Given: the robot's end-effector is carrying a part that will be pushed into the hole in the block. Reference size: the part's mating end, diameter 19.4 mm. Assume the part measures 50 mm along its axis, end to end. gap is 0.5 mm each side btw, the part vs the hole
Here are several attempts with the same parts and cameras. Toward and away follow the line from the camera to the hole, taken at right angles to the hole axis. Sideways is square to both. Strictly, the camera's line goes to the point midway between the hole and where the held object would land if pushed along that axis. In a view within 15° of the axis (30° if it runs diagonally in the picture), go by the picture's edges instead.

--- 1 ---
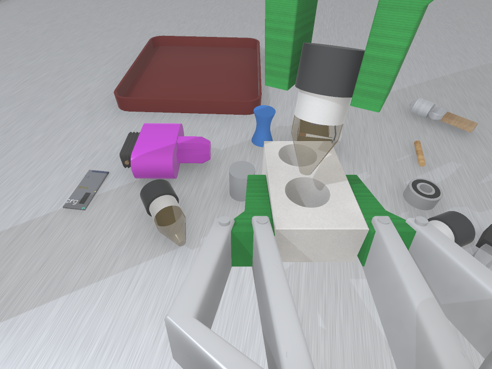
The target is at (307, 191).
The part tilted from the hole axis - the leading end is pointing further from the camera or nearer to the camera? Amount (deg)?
Nearer, 14°
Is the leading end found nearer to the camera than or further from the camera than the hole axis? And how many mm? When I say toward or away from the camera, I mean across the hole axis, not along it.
Further, 1 mm
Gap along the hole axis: 10 mm

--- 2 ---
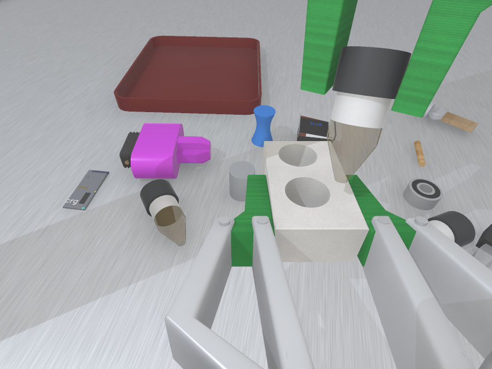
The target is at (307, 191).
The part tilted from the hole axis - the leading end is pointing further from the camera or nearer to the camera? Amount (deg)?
Nearer, 21°
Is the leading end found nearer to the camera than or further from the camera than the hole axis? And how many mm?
0 mm
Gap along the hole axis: 10 mm

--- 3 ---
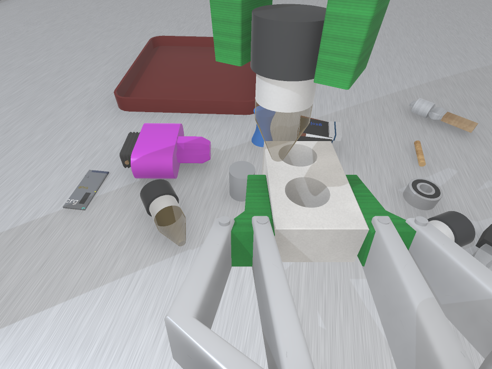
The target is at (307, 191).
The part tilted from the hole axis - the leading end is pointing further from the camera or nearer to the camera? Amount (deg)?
0°
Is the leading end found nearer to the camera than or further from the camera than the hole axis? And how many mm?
Nearer, 8 mm
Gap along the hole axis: 23 mm

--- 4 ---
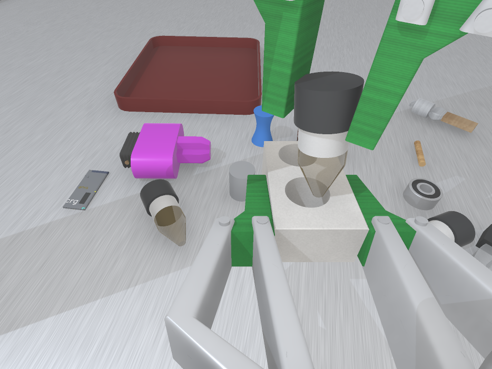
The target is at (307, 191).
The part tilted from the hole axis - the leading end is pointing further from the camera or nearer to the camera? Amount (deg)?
Nearer, 4°
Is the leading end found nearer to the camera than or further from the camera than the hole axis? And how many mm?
Nearer, 1 mm
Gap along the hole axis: 0 mm

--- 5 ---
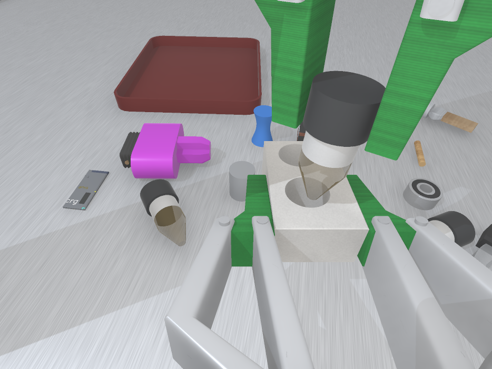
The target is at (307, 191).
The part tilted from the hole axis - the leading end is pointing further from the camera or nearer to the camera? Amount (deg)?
Further, 1°
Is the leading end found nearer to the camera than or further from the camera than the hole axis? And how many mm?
Nearer, 5 mm
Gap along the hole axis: 3 mm

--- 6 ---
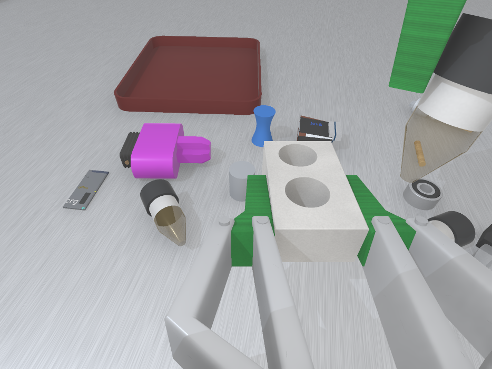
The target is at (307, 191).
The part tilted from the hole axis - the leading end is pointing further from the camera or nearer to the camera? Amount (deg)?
Nearer, 9°
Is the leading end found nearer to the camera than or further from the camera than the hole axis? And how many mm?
Nearer, 1 mm
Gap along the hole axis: 22 mm

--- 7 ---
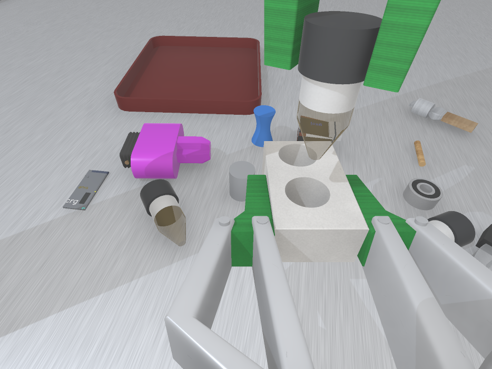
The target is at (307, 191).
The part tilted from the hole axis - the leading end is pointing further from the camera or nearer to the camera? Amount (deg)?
0°
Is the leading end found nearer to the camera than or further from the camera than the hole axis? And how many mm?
0 mm
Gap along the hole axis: 20 mm

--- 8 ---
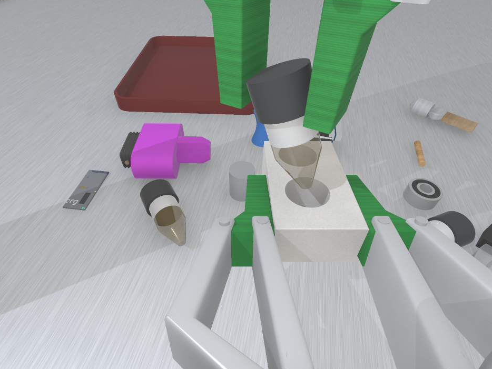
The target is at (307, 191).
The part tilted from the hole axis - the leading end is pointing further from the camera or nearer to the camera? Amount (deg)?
Nearer, 4°
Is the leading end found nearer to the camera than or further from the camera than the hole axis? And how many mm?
Nearer, 3 mm
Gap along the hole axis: 6 mm
